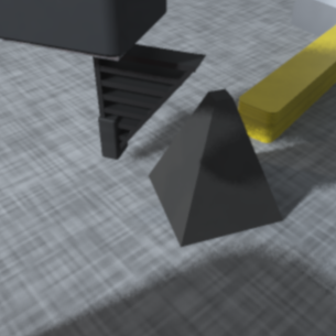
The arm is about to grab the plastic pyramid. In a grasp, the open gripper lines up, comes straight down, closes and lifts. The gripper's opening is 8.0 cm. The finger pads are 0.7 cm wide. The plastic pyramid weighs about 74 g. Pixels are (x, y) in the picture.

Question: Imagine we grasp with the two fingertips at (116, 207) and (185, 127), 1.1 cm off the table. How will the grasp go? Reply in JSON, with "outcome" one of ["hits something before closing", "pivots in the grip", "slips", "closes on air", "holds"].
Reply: {"outcome": "slips"}
